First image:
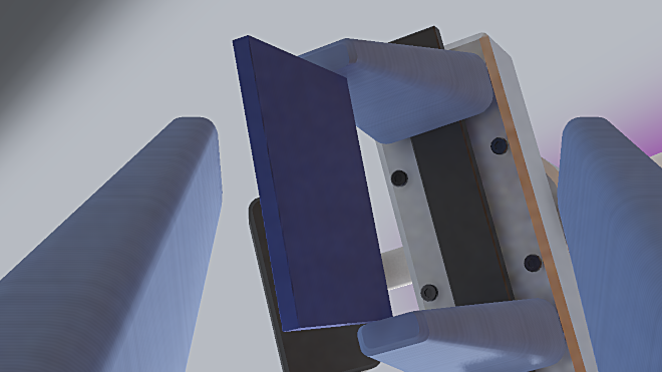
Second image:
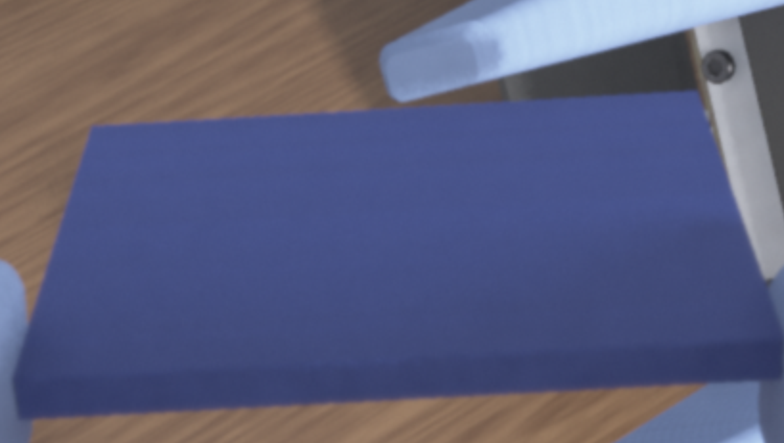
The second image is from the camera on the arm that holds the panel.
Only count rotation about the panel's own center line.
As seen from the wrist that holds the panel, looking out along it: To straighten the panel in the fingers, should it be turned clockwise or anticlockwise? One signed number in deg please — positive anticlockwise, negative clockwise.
-3.6
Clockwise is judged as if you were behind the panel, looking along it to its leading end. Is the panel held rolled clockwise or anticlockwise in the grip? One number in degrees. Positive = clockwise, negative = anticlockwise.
-3.6
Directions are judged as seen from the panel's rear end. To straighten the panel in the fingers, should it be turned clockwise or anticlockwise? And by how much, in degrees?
Clockwise, 3.6°
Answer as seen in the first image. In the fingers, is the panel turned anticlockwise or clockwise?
Clockwise
